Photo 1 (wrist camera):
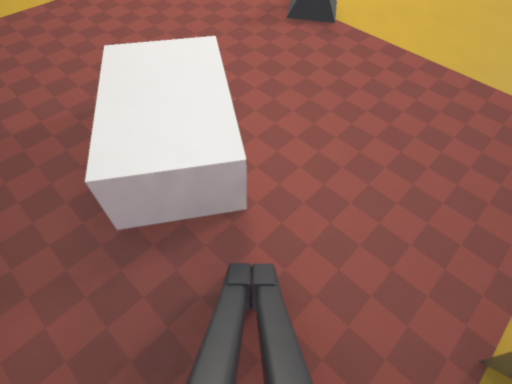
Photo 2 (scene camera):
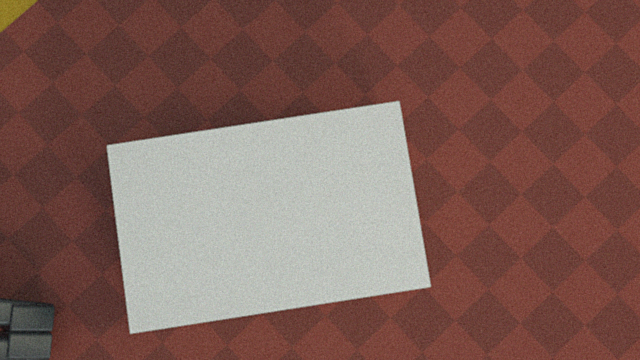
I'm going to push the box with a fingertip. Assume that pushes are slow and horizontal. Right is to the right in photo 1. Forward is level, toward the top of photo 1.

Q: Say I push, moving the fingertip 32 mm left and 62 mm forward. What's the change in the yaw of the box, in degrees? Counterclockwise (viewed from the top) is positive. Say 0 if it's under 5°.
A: 0

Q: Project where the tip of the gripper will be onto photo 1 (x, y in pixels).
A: (198, 176)

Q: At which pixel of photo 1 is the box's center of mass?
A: (171, 122)

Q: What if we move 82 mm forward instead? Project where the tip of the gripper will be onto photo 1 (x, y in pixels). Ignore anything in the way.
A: (252, 152)

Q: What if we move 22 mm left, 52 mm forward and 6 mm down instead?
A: (214, 196)

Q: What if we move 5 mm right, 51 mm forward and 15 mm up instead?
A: (261, 175)

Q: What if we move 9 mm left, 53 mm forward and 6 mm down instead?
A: (237, 195)
